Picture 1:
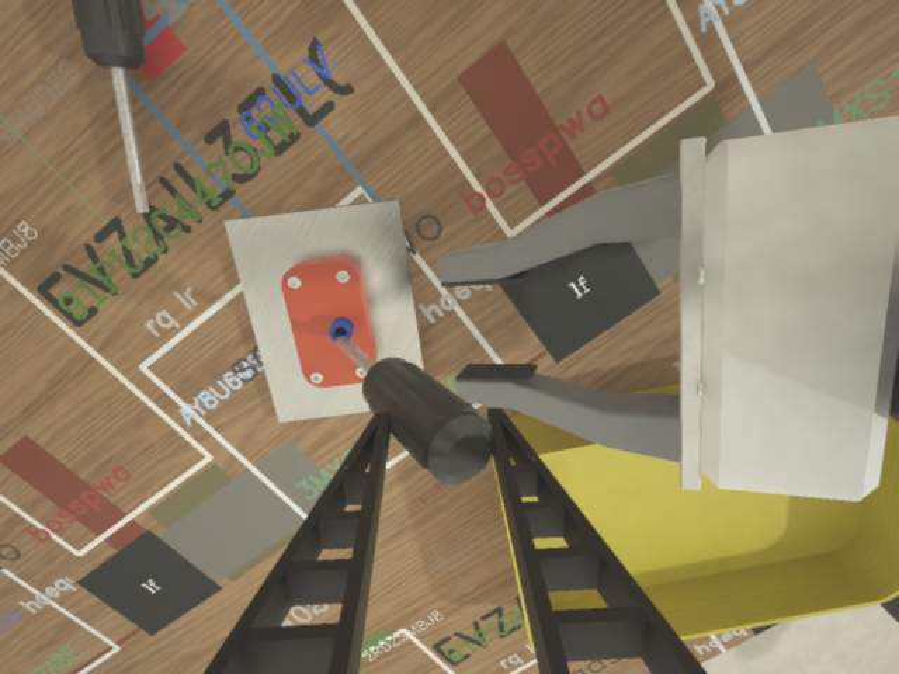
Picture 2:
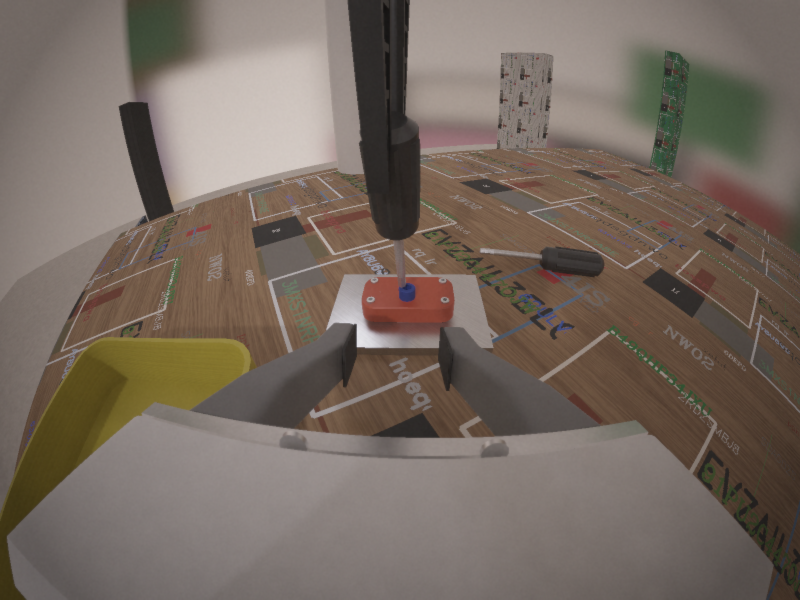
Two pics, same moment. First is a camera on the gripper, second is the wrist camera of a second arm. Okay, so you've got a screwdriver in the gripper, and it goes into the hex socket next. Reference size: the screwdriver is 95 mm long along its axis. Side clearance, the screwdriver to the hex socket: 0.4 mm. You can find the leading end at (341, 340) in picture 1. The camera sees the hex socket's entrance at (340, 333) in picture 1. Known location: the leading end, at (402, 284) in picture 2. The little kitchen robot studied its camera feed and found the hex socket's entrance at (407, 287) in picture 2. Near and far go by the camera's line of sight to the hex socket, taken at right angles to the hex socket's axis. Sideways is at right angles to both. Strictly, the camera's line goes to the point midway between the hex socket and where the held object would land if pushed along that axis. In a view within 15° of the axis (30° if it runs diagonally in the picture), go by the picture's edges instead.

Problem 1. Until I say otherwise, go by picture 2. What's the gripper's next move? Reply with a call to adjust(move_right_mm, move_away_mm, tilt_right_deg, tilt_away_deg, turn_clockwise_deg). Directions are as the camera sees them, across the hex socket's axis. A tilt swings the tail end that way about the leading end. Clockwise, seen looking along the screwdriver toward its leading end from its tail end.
adjust(2.5, 0.0, 1, 26, -5)
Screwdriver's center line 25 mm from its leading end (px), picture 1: (363, 361)
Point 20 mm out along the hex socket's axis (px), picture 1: (330, 353)
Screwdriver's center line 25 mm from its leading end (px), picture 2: (399, 257)
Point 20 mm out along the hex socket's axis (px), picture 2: (406, 253)
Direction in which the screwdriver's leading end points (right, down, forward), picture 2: [0.05, 0.44, 0.89]
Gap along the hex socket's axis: 2 mm
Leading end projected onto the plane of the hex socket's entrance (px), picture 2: (402, 287)
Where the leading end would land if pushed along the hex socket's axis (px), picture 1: (341, 339)
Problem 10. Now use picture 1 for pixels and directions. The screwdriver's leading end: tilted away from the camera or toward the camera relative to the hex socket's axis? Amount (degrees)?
15° away
